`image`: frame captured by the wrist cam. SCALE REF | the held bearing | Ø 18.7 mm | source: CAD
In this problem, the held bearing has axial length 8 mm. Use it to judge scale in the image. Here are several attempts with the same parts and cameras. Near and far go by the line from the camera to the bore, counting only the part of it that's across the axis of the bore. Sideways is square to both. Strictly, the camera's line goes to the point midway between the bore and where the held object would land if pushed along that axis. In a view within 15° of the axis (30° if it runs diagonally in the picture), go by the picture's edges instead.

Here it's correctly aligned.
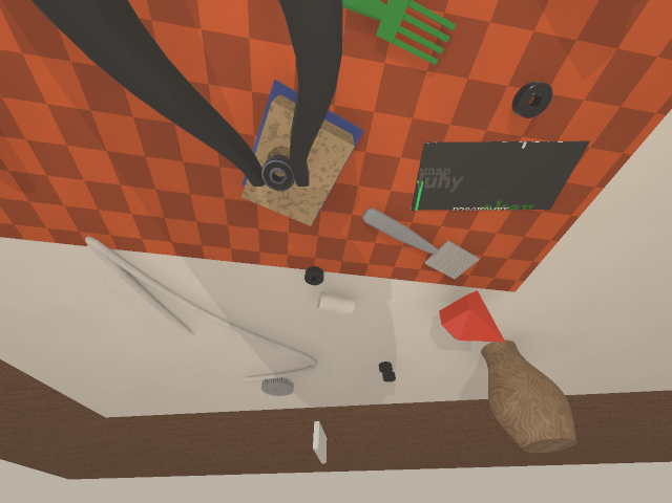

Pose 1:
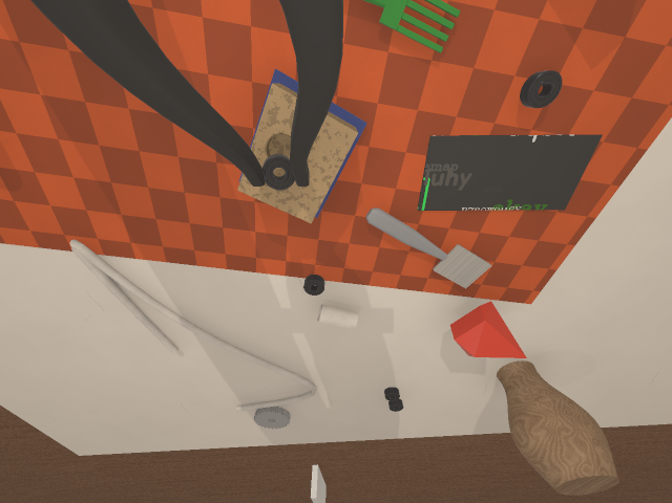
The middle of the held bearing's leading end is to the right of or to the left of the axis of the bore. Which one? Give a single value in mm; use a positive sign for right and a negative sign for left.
-2.4
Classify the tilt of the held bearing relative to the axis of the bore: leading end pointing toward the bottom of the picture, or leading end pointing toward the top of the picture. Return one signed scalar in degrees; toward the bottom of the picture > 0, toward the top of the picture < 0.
+1
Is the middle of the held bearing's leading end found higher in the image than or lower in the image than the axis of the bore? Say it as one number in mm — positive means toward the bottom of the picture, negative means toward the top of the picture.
+9.2
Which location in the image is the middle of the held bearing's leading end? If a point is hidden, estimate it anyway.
[279, 170]
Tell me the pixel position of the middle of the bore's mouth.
[282, 152]
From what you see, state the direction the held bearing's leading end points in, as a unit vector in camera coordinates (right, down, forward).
[-0.21, -0.51, 0.84]

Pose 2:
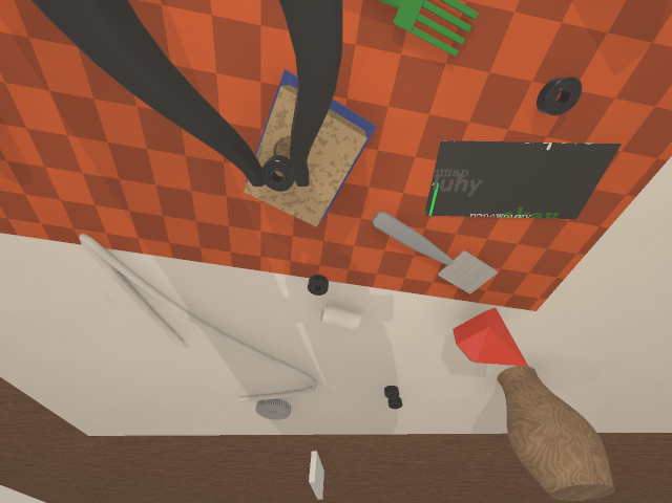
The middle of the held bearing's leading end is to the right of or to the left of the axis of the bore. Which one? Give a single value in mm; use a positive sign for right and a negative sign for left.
-5.6
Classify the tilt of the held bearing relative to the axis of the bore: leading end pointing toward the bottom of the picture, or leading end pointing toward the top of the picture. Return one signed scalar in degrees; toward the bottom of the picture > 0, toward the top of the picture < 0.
-7
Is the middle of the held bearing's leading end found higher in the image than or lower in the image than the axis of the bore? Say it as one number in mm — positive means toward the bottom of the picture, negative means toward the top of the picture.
+7.6
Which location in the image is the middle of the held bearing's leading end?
[280, 170]
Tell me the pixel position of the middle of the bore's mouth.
[289, 156]
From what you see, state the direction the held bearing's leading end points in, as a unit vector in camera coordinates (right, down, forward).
[0.08, -0.66, 0.75]
